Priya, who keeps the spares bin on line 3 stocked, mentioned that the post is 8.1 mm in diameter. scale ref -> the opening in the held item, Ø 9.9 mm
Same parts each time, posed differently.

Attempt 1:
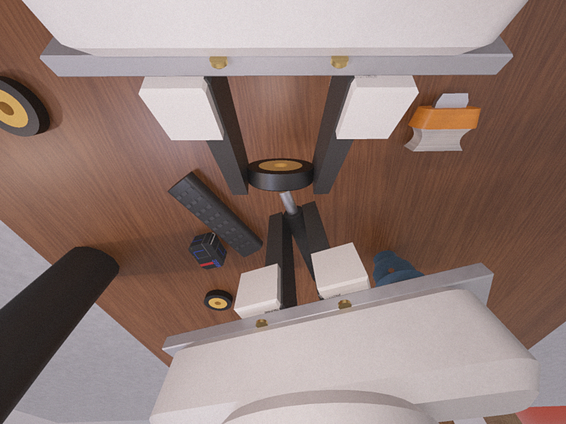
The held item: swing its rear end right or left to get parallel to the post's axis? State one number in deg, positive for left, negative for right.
21
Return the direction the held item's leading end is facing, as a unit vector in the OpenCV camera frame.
[0.01, 0.89, 0.45]

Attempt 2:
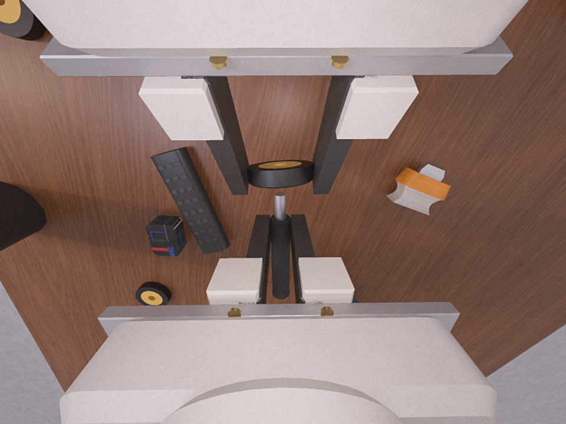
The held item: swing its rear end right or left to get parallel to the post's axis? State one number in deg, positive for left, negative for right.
-4
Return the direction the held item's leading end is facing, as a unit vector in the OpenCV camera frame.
[0.06, 0.93, 0.37]

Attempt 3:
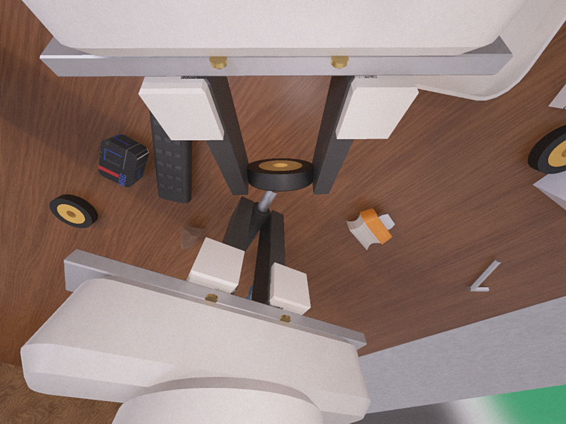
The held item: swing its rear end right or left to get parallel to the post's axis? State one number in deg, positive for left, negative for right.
-31
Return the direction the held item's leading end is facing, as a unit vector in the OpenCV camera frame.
[0.01, 0.89, 0.45]

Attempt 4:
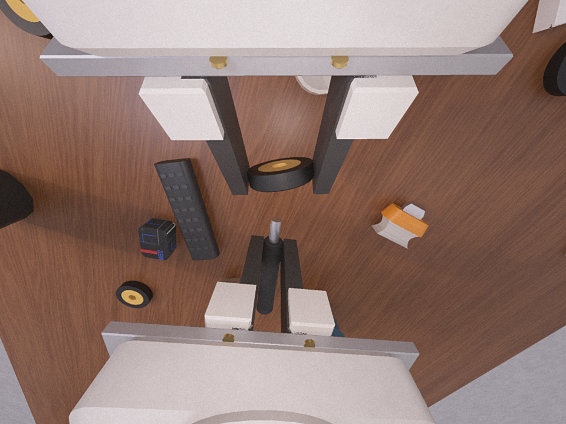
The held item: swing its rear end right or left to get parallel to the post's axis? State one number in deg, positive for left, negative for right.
-17
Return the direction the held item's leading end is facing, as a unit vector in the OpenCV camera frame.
[0.16, 0.89, 0.43]

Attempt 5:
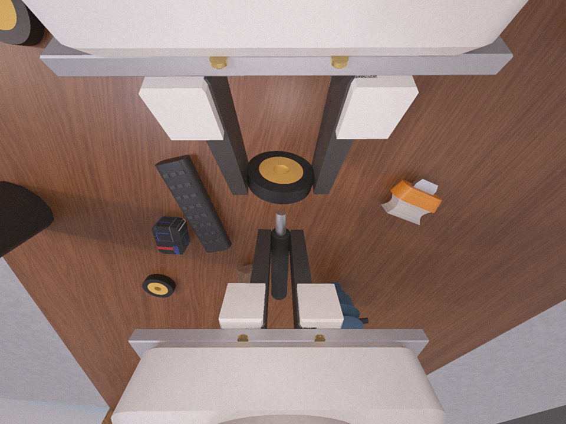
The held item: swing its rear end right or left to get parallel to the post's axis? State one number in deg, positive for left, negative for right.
4
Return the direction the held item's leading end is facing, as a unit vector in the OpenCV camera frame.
[-0.10, 0.67, 0.74]

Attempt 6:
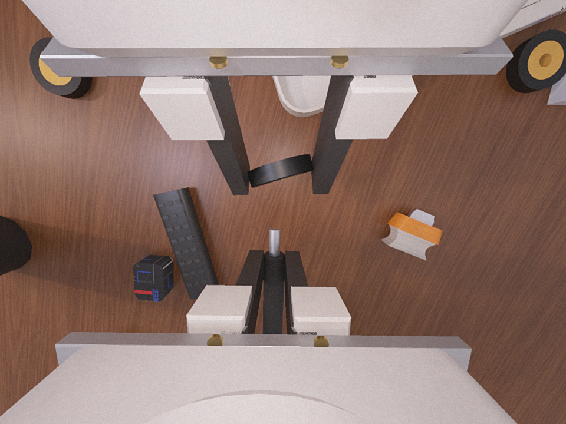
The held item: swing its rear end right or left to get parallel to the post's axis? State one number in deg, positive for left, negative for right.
-18
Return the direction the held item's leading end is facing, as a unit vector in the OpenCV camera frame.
[0.27, 0.95, 0.14]

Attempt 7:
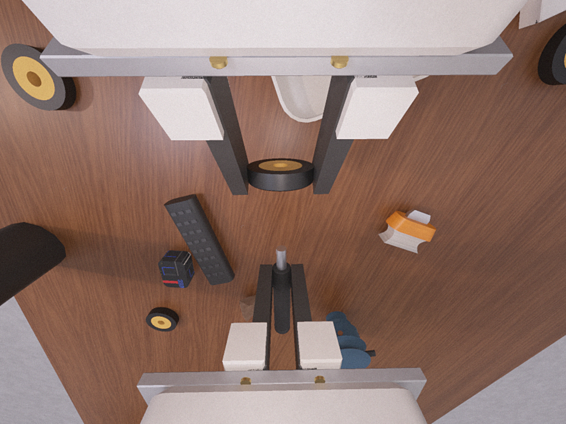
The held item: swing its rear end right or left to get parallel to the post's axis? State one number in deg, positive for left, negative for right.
0
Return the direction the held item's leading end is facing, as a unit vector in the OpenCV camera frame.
[0.01, 0.89, 0.45]

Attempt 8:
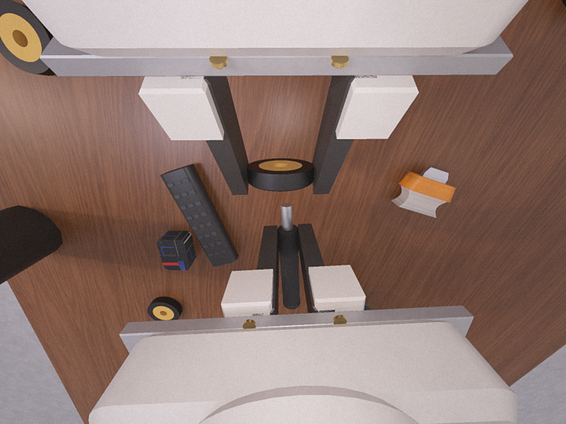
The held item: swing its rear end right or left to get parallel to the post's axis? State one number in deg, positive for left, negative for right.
3
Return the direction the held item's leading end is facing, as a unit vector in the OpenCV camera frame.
[0.01, 0.89, 0.45]
